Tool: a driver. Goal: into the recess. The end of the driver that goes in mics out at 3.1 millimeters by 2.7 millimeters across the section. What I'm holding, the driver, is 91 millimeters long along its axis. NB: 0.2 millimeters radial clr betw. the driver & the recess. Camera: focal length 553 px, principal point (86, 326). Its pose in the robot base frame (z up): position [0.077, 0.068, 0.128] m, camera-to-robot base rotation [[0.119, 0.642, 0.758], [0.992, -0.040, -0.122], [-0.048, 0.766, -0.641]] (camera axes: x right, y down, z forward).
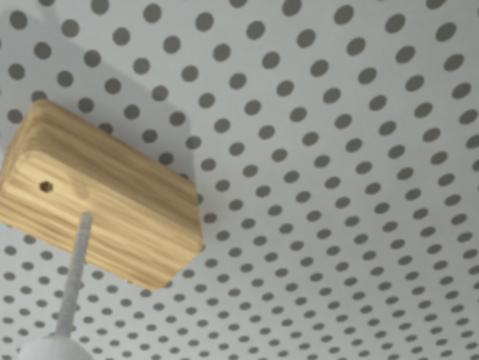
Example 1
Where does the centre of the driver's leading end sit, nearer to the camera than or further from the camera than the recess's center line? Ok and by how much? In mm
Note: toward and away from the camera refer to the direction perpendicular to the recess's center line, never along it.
3.9 mm further

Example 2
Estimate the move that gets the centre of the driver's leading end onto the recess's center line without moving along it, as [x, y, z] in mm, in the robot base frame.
[-6.2, -8.7, 0.0]

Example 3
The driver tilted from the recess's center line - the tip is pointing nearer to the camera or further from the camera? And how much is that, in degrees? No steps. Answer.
5° nearer

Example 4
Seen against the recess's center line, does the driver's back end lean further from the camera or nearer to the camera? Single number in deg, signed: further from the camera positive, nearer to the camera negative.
5
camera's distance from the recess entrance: 13.0 cm
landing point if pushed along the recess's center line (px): (87, 206)
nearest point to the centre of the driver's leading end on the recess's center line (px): (44, 196)

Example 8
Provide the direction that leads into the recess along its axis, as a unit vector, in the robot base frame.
[0.00, 0.00, -1.00]
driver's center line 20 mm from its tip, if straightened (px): (82, 278)
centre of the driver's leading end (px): (86, 216)

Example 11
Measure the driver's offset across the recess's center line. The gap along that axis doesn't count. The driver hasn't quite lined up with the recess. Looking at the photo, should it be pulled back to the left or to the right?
It should be pulled back to the left.

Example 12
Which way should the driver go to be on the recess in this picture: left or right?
left

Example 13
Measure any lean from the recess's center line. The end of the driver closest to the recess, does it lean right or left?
It leans right.

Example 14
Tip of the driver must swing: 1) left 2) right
1

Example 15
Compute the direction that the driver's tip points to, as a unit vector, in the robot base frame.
[-0.07, 0.10, -0.99]
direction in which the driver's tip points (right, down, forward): [0.14, -0.81, 0.57]

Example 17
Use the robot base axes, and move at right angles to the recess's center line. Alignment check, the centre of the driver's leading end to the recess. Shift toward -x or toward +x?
-x
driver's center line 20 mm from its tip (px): (73, 283)
